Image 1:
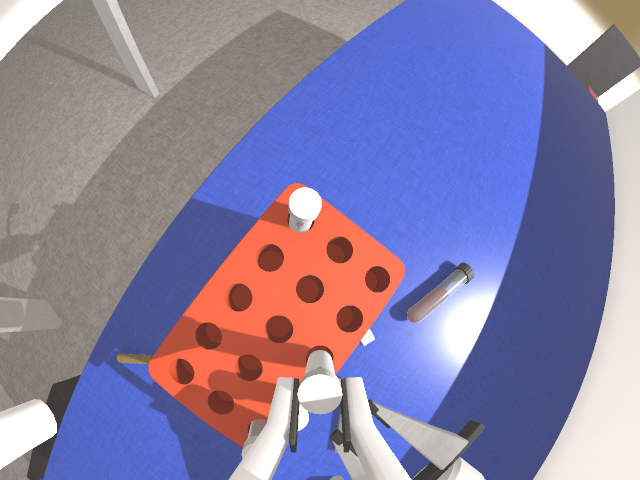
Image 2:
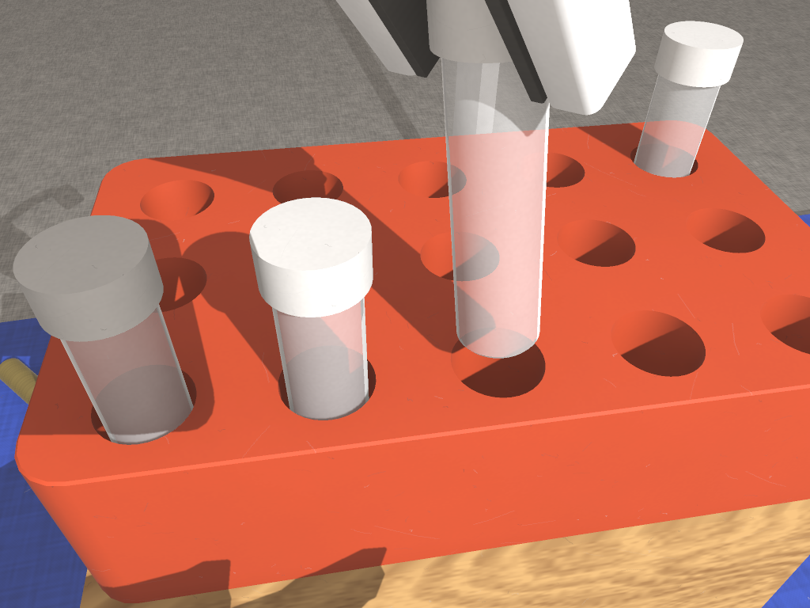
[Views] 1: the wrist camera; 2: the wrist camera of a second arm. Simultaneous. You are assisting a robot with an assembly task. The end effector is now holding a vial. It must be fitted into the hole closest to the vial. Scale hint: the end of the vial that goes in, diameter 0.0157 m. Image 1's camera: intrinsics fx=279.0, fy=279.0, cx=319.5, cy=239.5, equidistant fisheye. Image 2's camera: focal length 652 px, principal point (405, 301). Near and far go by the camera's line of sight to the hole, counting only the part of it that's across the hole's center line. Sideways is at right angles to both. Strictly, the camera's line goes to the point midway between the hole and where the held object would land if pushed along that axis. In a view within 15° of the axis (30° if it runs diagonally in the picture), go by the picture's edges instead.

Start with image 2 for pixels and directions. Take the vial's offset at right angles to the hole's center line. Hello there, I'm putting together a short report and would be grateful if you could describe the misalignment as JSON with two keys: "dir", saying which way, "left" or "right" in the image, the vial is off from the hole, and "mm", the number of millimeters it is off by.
{"dir": "left", "mm": 0.8}

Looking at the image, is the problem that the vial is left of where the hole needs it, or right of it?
It's left of it.

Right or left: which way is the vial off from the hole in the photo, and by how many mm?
Left, 0.8 mm

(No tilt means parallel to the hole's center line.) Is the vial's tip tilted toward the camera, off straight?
Yes.

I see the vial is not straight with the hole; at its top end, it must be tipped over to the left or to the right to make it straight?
It must be tipped to the right.

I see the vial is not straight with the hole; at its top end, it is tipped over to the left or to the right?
It is tipped to the left.

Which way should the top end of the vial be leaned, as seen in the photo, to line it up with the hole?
Right
